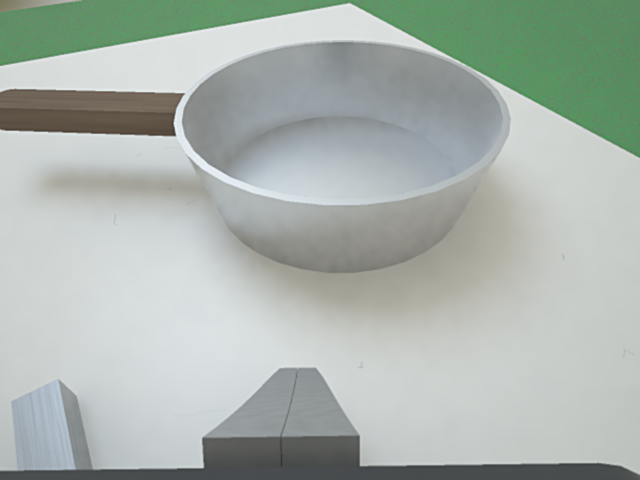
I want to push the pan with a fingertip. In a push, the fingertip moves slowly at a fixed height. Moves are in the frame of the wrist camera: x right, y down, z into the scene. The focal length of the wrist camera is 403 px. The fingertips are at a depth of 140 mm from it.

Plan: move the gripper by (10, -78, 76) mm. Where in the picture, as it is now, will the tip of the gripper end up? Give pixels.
(324, 190)

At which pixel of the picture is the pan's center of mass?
(327, 154)

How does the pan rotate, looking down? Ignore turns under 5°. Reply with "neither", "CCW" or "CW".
neither

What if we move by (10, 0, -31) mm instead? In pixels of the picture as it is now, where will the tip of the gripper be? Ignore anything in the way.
(330, 429)

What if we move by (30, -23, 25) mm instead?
(376, 308)
